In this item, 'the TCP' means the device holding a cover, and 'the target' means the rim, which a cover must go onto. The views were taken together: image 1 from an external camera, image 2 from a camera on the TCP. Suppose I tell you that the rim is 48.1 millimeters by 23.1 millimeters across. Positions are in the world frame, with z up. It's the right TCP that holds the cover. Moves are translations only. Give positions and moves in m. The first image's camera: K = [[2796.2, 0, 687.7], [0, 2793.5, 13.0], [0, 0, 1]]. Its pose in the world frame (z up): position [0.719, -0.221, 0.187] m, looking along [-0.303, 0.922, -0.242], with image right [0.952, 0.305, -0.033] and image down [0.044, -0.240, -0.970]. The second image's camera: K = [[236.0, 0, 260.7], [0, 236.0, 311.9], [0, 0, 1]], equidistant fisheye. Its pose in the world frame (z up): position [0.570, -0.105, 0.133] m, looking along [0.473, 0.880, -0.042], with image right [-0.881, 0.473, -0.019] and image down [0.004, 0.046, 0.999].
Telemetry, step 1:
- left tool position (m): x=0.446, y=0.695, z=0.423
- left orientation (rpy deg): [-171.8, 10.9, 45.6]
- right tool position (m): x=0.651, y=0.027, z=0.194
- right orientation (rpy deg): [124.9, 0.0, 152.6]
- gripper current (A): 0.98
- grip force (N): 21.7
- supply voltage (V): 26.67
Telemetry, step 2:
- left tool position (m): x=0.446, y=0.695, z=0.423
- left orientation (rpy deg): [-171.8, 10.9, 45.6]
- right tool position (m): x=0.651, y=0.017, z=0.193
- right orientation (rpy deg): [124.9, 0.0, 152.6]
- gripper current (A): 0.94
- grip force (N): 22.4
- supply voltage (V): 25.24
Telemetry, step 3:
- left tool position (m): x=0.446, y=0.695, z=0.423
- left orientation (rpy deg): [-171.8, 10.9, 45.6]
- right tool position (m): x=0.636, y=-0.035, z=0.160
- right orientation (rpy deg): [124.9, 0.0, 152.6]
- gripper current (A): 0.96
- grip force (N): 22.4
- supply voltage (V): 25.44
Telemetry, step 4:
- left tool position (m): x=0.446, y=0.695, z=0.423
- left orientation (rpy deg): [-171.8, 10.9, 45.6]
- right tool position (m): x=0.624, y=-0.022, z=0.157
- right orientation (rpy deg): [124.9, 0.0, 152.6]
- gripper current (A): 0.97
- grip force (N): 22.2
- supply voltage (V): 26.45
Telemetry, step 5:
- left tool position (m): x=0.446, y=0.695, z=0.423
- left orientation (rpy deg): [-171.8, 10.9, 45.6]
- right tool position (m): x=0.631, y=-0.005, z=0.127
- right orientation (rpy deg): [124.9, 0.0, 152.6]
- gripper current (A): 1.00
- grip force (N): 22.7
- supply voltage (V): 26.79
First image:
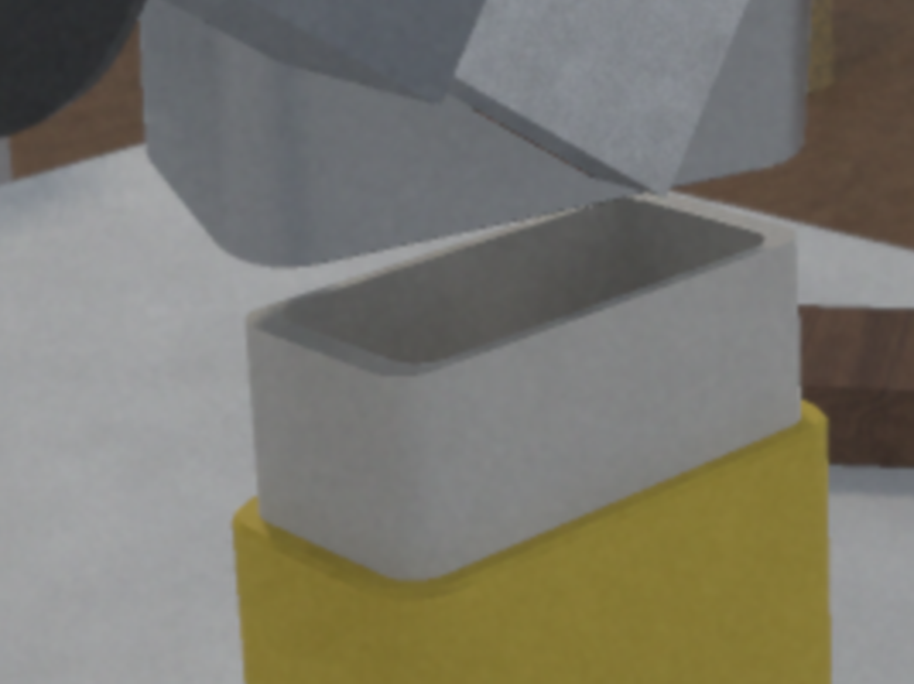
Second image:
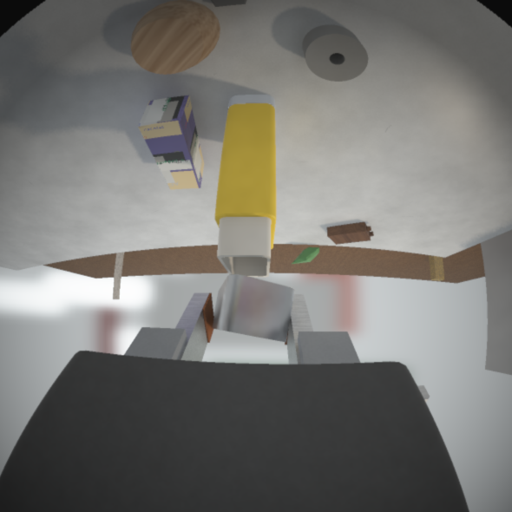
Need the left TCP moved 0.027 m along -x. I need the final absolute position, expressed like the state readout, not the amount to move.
x=0.419, y=0.695, z=0.423
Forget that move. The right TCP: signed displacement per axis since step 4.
x=0.007, y=0.017, z=-0.030
